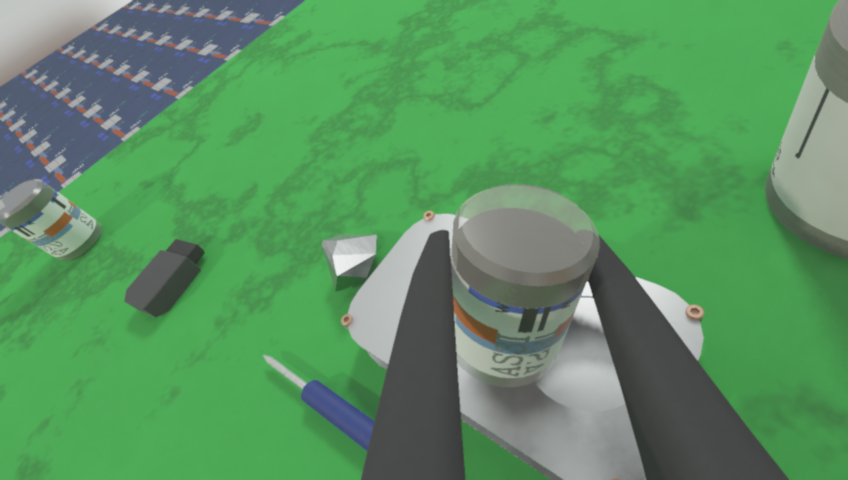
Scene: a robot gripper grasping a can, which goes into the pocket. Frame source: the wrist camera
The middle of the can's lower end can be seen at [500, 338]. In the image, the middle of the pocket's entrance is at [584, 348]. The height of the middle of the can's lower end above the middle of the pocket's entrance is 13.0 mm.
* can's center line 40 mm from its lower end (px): [520, 250]
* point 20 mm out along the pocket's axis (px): [582, 319]
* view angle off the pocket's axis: 23.8°
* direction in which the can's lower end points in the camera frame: [0.00, 0.71, 0.70]
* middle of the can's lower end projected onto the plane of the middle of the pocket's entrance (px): [507, 355]
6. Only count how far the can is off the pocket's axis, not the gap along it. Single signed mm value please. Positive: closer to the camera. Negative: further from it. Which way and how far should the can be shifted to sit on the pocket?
2.5
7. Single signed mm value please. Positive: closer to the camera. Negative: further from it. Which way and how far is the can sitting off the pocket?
-2.5
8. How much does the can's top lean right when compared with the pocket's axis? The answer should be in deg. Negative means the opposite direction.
18.0
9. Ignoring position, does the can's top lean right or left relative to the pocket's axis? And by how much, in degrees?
right, 18.0°
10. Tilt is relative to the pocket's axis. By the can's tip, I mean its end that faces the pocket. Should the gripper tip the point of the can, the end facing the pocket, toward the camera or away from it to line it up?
Away from it
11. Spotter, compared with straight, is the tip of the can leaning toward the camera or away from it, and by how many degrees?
Toward the camera, 5.6°
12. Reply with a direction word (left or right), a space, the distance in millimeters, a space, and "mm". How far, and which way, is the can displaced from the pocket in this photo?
left 24.7 mm
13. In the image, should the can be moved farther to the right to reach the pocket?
Yes
